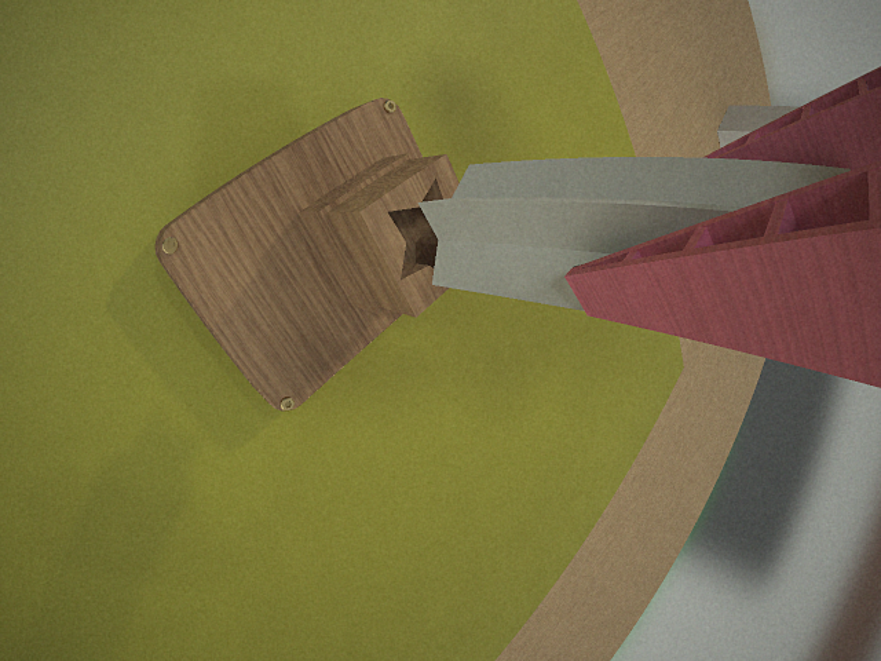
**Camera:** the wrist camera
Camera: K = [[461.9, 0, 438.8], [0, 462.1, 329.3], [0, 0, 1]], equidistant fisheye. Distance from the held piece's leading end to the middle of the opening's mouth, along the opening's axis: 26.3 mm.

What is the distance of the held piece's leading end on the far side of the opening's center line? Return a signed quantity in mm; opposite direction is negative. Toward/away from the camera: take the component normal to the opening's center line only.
-9.1

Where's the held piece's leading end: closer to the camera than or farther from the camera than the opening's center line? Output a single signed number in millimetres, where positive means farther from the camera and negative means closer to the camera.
-9.1

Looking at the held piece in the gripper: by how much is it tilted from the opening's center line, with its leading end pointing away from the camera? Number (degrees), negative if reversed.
-4

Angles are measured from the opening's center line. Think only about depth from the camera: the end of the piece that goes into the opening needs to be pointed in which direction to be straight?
Away from the camera

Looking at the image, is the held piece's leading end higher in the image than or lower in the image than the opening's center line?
higher
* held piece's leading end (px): (464, 230)
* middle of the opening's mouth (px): (431, 234)
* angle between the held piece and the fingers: 21 deg
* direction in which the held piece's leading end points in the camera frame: [-0.69, -0.18, 0.70]
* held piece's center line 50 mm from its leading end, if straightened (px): (624, 243)
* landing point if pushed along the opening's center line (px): (409, 227)
